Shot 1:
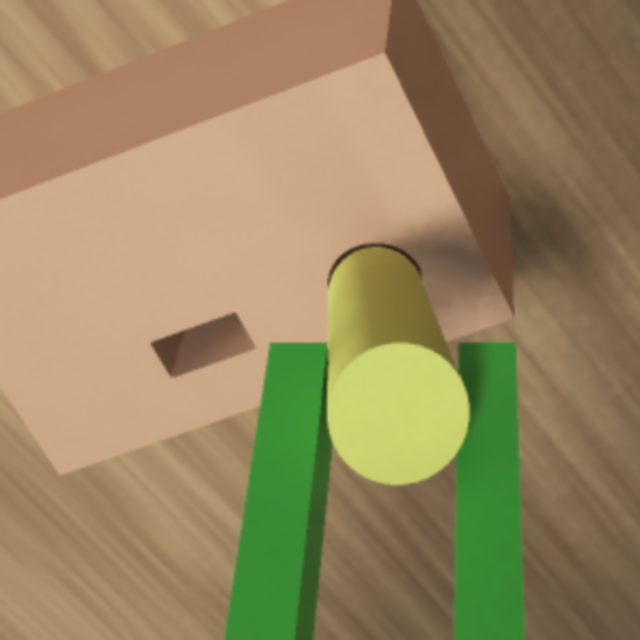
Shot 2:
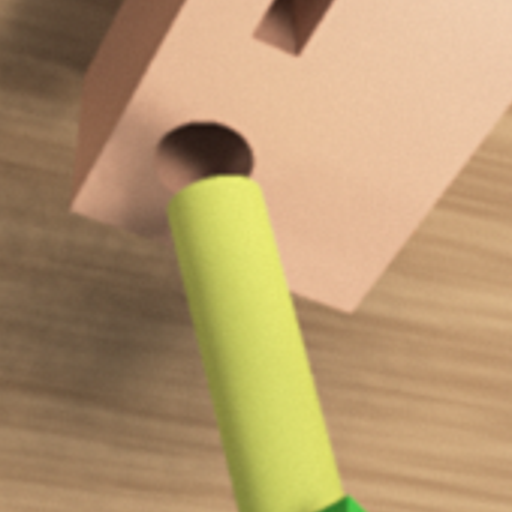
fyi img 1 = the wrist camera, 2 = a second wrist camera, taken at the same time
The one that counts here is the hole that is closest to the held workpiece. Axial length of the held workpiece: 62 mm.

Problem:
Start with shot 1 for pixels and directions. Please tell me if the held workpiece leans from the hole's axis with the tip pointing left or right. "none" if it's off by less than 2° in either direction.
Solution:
Left

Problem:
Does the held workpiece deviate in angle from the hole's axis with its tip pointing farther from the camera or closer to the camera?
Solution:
Farther

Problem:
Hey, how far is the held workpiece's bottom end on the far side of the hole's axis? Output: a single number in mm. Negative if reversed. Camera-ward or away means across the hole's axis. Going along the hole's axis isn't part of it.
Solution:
-2
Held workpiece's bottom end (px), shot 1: (375, 294)
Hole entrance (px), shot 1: (376, 284)
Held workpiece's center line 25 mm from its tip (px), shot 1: (383, 331)
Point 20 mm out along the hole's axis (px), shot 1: (365, 384)
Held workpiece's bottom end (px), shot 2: (214, 201)
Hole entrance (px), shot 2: (204, 161)
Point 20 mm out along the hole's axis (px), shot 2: (205, 271)
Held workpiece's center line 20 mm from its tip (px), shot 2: (253, 355)
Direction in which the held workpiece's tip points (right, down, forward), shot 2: [-0.26, -0.88, 0.39]
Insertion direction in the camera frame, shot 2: [-0.10, -0.67, 0.74]
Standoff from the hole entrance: 5 mm
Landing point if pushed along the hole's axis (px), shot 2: (213, 174)
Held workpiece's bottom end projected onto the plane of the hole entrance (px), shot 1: (378, 269)

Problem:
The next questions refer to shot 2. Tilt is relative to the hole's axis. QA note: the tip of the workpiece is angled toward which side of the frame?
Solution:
Left

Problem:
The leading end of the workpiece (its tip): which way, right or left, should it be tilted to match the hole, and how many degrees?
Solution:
Right, 12°
